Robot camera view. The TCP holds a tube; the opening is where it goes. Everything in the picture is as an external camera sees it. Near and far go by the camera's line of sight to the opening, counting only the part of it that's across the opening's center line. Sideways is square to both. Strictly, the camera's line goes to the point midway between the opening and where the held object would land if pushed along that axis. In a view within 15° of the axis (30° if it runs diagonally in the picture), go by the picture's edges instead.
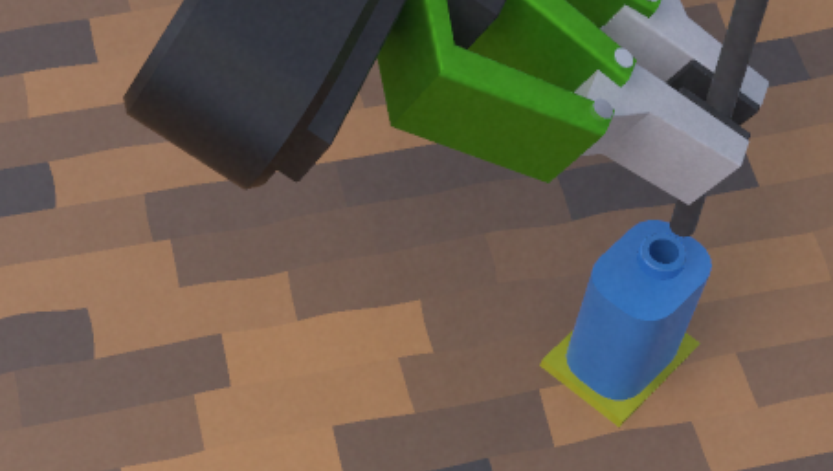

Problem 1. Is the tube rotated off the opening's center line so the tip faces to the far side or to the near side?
Far side
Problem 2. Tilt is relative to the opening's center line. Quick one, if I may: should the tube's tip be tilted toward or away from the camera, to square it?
Toward
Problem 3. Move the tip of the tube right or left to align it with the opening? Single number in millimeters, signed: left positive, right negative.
+2
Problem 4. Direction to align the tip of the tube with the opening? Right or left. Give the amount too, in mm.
Left, 2 mm
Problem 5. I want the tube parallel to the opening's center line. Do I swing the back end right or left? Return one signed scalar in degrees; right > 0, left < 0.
+2
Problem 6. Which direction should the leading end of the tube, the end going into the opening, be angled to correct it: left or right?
left
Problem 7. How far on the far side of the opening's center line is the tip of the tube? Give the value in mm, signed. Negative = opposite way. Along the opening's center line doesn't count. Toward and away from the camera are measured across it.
+3
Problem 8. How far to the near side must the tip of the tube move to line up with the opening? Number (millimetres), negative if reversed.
+3
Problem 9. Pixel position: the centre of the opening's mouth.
(663, 251)
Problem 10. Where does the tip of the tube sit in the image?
(682, 226)
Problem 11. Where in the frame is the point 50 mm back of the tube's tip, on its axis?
(725, 85)
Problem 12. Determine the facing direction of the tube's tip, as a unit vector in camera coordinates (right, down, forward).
[0.01, 0.51, 0.86]
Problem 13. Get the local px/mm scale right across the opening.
4.3
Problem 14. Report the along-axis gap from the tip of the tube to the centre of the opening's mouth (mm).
8 mm
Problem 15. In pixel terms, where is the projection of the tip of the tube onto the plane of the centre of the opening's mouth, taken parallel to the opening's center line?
(675, 245)
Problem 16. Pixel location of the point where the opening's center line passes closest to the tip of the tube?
(671, 232)
